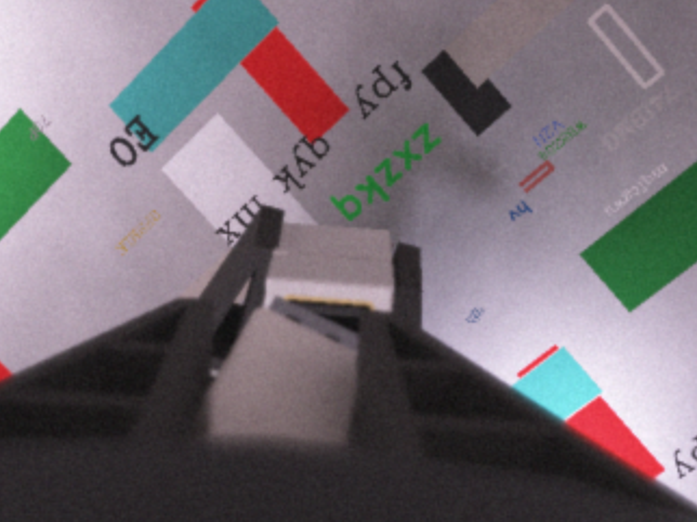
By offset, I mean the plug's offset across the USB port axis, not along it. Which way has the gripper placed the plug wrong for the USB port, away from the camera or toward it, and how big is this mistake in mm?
Toward the camera, 5 mm.
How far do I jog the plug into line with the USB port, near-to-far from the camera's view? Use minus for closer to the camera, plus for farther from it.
+5 mm
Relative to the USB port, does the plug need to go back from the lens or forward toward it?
Back from the lens, 5 mm.
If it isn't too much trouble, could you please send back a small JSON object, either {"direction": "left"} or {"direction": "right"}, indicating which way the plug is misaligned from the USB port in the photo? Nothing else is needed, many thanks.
{"direction": "left"}
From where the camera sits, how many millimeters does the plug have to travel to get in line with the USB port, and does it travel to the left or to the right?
2 mm, to the right
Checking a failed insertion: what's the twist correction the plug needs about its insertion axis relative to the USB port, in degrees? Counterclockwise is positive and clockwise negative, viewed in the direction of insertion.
21°
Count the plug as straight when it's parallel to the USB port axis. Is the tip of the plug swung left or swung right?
It's swung right.
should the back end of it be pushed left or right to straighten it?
right
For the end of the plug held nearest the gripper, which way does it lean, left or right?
left
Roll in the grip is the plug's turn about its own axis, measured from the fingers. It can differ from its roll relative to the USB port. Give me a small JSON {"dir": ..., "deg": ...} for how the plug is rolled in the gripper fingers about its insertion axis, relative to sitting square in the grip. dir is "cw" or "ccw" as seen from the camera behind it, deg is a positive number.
{"dir": "cw", "deg": 21}
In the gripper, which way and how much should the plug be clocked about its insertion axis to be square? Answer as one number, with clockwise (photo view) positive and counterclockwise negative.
-21°
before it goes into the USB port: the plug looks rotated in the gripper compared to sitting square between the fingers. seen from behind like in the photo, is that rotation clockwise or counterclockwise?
clockwise
